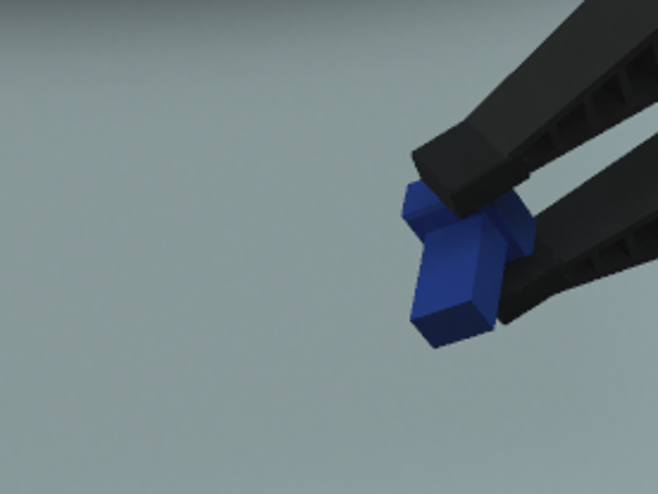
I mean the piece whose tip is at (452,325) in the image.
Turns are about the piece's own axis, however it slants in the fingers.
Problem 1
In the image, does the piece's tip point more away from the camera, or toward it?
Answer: Toward
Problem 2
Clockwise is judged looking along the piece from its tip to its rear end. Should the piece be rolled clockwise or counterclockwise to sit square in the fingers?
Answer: Clockwise
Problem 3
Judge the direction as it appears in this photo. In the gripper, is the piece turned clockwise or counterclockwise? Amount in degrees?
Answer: 13° counterclockwise
